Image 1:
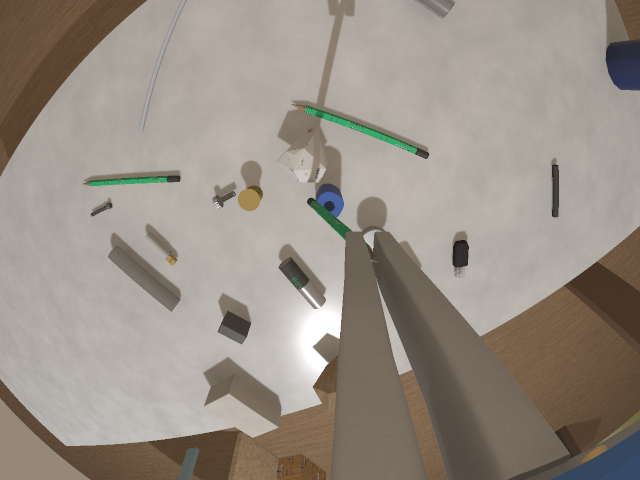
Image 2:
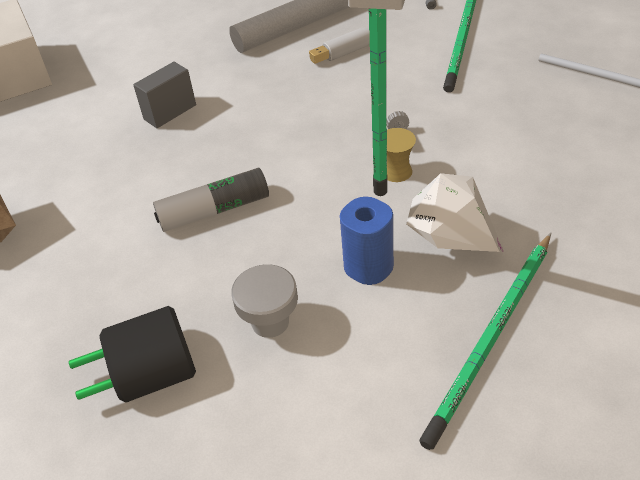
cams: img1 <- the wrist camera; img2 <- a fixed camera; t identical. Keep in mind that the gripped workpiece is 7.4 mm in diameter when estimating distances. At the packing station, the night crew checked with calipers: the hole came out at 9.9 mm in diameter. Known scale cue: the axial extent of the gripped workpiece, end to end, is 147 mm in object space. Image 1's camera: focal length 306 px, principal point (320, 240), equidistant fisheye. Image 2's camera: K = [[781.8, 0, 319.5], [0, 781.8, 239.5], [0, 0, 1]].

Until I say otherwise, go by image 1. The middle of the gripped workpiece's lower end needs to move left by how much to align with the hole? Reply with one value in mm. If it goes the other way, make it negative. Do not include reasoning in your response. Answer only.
-17
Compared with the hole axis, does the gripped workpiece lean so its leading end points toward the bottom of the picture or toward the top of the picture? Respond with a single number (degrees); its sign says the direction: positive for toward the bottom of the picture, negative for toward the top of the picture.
3
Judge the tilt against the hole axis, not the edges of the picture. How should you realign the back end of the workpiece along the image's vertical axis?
Tilt it down
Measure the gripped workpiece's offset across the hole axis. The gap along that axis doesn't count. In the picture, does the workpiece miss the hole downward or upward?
It misses upward in the picture.
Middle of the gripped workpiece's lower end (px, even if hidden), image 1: (310, 201)
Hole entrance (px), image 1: (329, 206)
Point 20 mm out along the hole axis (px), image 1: (329, 212)
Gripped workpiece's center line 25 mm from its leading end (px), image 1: (317, 207)
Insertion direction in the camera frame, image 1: [0.00, -0.36, 0.93]
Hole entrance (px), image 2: (365, 213)
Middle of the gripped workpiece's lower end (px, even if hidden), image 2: (380, 191)
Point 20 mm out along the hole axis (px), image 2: (363, 184)
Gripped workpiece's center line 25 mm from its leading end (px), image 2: (380, 163)
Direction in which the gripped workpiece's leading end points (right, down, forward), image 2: [0.08, 0.49, 0.87]
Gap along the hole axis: 1 mm
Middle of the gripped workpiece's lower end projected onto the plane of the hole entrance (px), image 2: (380, 192)
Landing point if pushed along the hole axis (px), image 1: (310, 201)
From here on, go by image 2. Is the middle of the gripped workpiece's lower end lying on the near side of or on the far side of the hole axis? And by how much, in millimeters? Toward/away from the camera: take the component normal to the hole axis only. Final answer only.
15 mm to the far side
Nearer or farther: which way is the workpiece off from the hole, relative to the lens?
Farther
